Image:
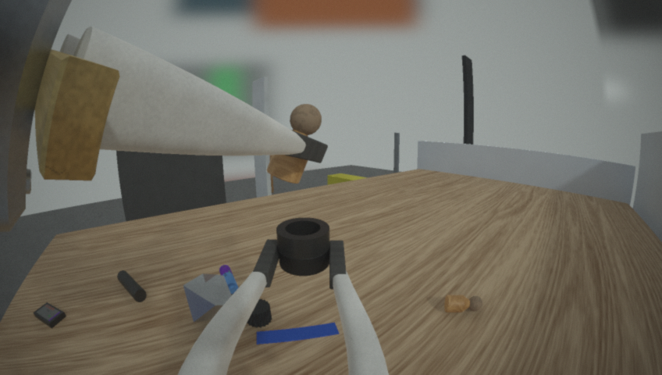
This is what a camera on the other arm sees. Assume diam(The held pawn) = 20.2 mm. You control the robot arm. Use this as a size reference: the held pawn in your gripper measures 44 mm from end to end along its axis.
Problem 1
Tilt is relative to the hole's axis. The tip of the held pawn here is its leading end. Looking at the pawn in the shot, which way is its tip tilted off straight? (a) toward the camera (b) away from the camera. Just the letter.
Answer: a
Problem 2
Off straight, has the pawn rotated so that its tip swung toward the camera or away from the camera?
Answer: Toward the camera
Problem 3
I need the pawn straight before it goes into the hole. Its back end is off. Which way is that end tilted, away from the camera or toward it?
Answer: Away from the camera.
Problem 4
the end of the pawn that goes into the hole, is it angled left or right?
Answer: left
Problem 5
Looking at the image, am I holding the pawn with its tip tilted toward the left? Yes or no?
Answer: Yes
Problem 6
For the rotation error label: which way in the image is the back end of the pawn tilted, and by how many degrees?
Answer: Right, 24°
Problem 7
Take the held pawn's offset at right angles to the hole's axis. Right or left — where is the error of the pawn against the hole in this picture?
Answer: Left
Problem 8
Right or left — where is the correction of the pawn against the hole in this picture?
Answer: Right
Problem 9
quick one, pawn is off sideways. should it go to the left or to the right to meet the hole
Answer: to the right
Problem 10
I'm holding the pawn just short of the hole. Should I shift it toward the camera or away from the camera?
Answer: I should shift it toward the camera.
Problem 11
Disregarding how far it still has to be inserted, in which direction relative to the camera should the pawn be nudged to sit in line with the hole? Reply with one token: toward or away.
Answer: toward
